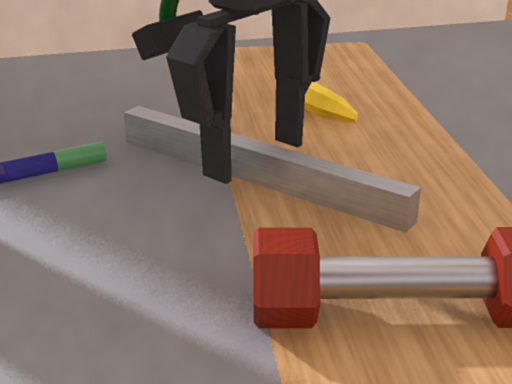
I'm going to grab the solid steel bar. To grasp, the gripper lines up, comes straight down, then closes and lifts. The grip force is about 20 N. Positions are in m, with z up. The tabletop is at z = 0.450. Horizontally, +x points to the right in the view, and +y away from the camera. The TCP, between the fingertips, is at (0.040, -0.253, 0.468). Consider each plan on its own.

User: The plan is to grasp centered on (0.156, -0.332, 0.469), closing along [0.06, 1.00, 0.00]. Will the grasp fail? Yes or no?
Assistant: Yes

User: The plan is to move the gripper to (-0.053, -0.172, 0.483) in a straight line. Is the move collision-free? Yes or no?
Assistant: Yes

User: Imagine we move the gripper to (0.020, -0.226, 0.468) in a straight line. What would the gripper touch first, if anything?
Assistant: Nothing

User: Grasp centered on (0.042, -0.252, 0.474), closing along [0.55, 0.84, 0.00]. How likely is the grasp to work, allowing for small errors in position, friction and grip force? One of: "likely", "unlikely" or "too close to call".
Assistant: too close to call

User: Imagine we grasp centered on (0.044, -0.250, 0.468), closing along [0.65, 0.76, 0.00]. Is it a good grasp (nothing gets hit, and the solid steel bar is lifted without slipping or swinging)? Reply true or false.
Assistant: true
